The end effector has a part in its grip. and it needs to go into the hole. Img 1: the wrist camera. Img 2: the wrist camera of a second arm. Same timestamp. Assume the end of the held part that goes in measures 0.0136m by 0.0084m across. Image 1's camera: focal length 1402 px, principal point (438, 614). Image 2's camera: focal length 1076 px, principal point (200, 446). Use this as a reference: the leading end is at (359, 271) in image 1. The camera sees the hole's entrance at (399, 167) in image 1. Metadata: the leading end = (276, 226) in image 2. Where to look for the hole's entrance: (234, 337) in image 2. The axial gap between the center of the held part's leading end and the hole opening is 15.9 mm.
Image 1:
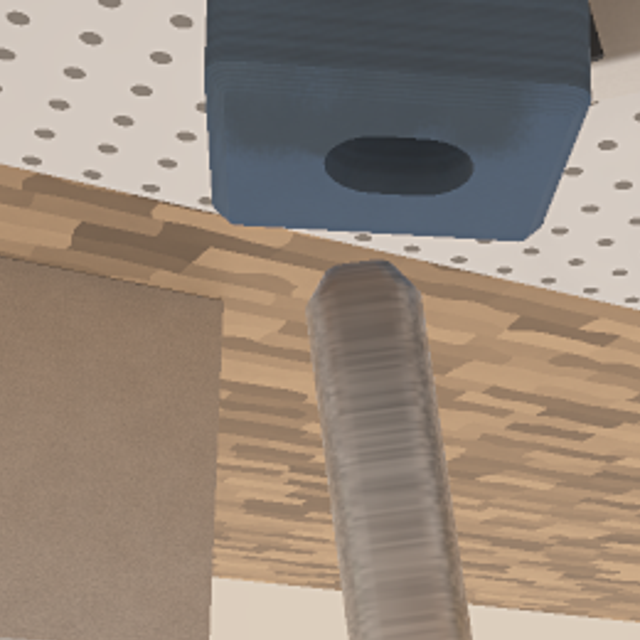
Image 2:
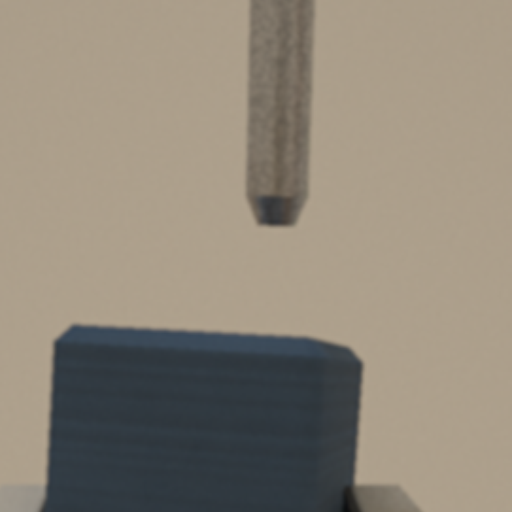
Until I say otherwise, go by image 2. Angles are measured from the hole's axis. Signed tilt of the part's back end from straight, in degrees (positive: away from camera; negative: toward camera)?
-8°

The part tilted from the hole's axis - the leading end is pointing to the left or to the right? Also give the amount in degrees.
Right, 2°

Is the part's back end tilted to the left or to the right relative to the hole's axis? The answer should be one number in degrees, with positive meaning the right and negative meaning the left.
-2

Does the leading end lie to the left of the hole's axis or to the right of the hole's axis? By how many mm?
Right, 5 mm

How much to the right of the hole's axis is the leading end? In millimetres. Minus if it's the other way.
5

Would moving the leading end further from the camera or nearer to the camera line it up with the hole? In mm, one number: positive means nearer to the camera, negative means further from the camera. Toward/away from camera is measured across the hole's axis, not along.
4

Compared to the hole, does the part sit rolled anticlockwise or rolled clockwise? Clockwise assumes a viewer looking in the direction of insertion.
Anticlockwise

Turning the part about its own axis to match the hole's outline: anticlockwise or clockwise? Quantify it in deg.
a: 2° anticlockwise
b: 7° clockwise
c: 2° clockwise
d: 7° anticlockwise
b
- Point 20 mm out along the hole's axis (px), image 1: (398, 319)
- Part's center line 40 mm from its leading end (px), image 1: (405, 605)
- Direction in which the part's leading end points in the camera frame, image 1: [-0.14, -0.97, 0.19]
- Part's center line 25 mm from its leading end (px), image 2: (282, 37)
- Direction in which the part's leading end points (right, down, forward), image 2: [-0.01, 0.98, 0.21]
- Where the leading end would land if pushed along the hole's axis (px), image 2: (269, 339)
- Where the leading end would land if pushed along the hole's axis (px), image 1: (360, 147)

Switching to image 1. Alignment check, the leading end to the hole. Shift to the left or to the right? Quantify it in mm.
Right, 5 mm

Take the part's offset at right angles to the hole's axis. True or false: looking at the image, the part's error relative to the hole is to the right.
False

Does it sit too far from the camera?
No.
